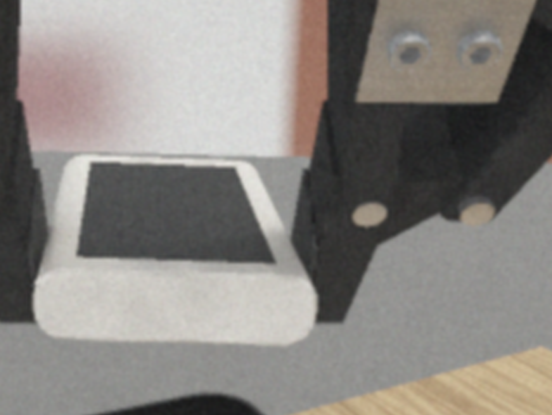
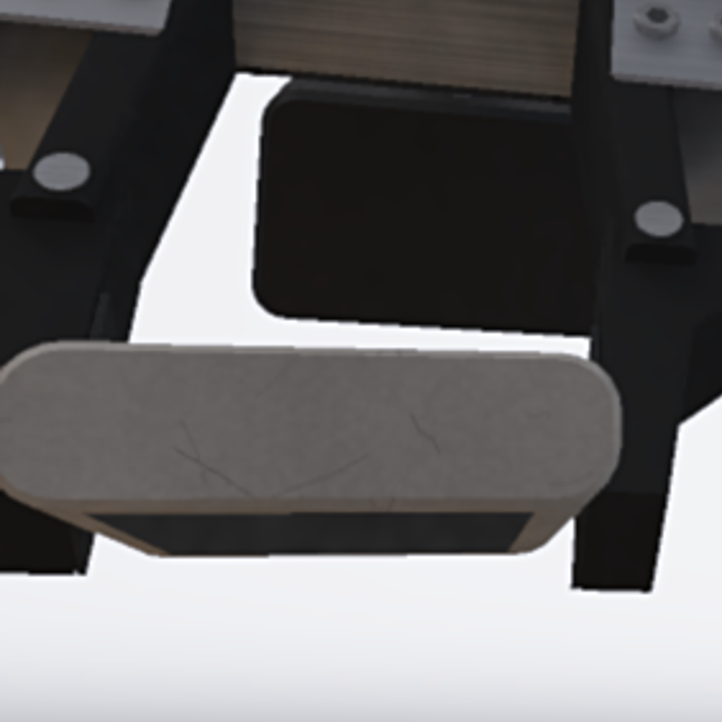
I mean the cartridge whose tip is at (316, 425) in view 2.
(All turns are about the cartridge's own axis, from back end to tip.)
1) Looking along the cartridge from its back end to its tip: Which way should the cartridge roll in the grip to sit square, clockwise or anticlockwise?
anticlockwise

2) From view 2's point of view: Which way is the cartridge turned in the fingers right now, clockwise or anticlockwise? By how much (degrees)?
anticlockwise, 3 degrees

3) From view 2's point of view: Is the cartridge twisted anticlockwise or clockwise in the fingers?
anticlockwise

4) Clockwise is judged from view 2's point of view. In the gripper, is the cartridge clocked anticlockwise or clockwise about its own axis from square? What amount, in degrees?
anticlockwise, 3 degrees
